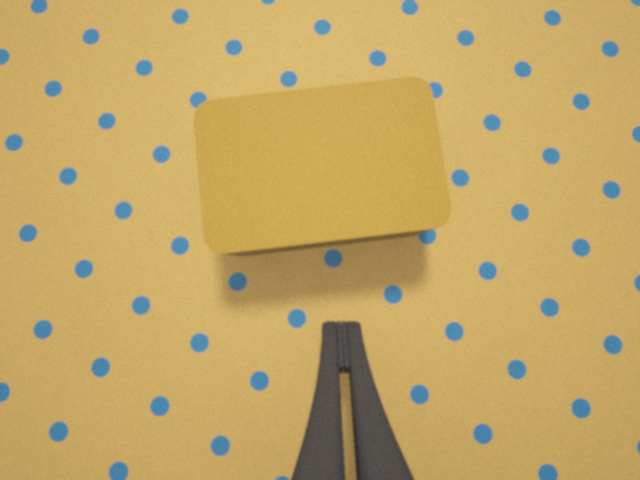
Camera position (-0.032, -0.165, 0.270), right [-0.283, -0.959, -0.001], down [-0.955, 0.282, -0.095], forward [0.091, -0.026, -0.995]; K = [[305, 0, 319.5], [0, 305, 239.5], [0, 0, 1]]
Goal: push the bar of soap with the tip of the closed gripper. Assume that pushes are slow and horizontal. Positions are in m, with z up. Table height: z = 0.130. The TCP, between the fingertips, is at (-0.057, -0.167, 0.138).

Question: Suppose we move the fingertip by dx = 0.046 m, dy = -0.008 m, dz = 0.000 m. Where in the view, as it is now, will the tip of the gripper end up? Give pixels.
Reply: (327, 217)

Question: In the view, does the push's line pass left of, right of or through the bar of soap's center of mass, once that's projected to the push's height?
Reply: Through it

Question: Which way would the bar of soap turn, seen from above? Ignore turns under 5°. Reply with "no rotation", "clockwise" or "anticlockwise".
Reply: no rotation
